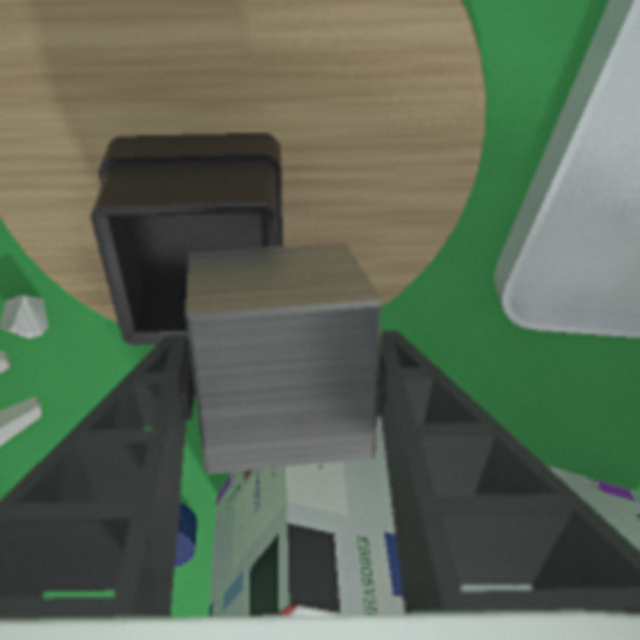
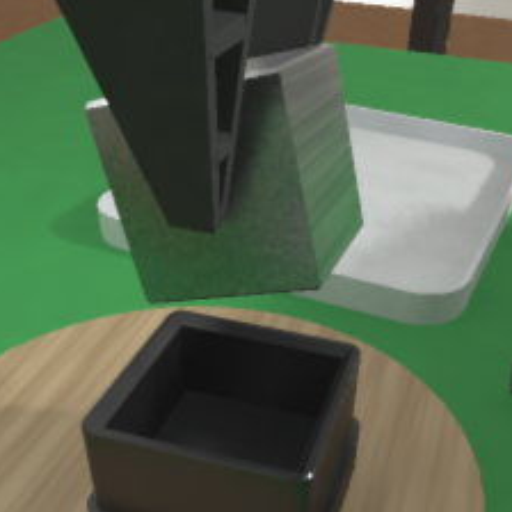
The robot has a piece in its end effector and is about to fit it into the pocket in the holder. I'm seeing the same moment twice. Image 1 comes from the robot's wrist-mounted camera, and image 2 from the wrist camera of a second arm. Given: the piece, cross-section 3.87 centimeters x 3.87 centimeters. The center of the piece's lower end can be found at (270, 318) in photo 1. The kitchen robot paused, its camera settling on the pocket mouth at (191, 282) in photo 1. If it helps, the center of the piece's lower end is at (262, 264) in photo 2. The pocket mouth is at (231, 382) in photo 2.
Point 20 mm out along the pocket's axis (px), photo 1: (185, 328)
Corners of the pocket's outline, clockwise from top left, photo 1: (105, 221), (260, 217), (265, 334), (133, 336)
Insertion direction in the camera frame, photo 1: [-0.01, -0.72, 0.69]
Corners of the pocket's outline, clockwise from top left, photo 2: (181, 318), (343, 350), (295, 464), (101, 420)
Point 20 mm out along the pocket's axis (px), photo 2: (230, 302)
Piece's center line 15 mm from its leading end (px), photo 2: (246, 197)
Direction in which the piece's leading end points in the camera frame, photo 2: [0.19, 0.85, 0.49]
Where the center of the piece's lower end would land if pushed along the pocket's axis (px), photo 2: (261, 329)
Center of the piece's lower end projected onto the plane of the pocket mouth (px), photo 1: (270, 278)
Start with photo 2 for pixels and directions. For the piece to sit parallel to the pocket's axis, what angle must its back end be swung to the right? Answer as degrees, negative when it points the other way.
13
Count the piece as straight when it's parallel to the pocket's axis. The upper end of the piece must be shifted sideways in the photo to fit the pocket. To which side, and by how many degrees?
Right, 13°
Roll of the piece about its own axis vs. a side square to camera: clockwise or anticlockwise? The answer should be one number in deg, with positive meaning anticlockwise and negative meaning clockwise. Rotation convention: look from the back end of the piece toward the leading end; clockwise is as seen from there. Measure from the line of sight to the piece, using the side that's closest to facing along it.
-23
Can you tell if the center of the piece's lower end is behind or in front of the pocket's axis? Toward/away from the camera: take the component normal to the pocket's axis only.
Behind
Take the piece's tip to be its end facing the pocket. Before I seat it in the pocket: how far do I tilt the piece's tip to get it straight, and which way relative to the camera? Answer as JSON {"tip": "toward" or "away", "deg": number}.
{"tip": "away", "deg": 11}
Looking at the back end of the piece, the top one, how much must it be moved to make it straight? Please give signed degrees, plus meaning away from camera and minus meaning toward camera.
-11°
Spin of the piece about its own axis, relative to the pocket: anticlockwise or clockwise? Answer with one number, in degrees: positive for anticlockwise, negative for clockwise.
0
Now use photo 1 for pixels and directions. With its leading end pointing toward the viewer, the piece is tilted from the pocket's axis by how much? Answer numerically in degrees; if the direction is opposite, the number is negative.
-17
